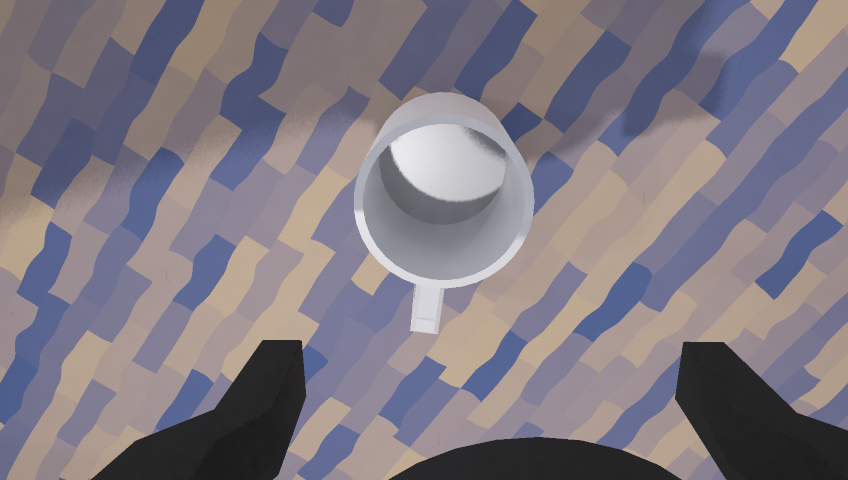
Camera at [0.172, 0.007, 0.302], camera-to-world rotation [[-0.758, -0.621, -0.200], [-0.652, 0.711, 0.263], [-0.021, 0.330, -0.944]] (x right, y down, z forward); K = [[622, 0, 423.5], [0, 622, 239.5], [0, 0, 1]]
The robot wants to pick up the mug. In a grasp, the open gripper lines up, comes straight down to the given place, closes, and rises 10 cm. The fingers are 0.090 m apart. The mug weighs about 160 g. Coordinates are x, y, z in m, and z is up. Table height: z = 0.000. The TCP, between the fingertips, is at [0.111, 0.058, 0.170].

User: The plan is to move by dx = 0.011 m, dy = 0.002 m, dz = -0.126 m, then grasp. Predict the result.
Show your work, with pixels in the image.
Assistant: Open fingertips: [340, 203] and [550, 203]
Their height above the table: 0.044 m
Way in: clear.
The fingers overlap it by 0.031 m from their tips.
Width at the pads: 0.067 m
Once gripped, the pads press on it head-on.
Weight: about 160 g
Center of mass: [440, 192], 0.002 m horizontally from the middle of where it's gripped
The pads can hold that.
Answer: It's held firmly, and lifts cleanly.

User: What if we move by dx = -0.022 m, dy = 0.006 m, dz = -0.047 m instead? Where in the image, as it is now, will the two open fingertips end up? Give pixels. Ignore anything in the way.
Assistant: [376, 344] and [658, 345]

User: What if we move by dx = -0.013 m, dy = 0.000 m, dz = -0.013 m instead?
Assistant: [353, 372] and [695, 374]

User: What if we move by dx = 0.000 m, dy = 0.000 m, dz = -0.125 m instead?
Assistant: [362, 217] and [572, 217]

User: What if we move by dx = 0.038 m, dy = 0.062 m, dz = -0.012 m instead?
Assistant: [66, 413] and [394, 416]

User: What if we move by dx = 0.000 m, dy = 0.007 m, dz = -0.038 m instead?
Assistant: [315, 318] and [614, 319]

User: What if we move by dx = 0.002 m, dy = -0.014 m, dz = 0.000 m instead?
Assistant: [333, 327] and [718, 328]

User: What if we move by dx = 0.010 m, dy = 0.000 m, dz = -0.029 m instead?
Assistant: [296, 294] and [616, 295]

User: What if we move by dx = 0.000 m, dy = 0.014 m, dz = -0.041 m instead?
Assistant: [302, 330] and [594, 331]
